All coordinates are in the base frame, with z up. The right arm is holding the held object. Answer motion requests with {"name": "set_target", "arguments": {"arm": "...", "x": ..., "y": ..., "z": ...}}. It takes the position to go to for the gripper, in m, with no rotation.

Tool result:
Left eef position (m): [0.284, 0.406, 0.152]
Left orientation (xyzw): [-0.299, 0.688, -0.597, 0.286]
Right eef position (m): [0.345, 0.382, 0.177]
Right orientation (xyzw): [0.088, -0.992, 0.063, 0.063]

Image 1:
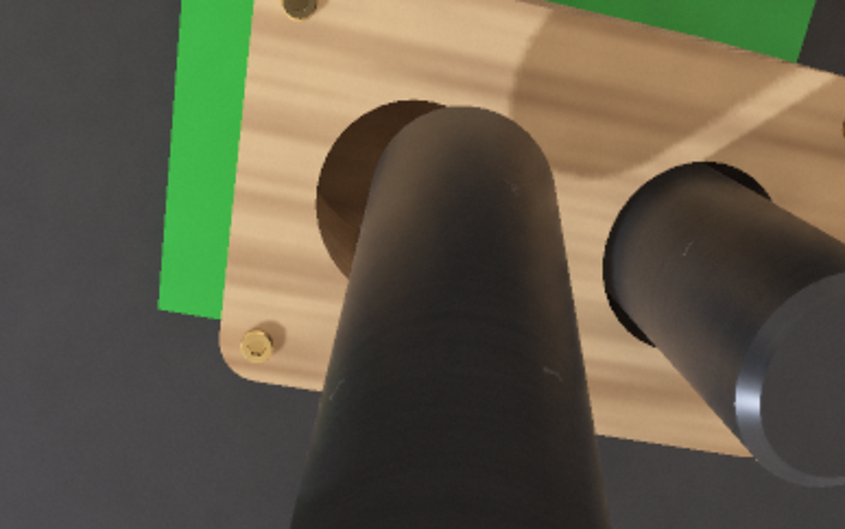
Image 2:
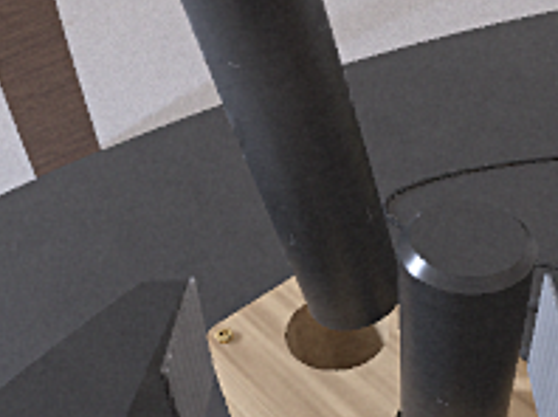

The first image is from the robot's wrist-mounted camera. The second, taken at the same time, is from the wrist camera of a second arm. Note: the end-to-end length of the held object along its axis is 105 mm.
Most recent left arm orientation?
[-0.299, 0.688, -0.597, 0.286]

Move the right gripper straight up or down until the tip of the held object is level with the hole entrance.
{"name": "set_target", "arguments": {"arm": "right", "x": 0.345, "y": 0.382, "z": 0.165}}
